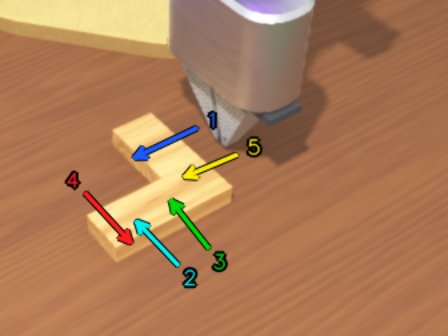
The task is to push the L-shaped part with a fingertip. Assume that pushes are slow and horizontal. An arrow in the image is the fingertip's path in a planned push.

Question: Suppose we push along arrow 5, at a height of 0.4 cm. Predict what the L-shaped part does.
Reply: It slides along with almost no turn.
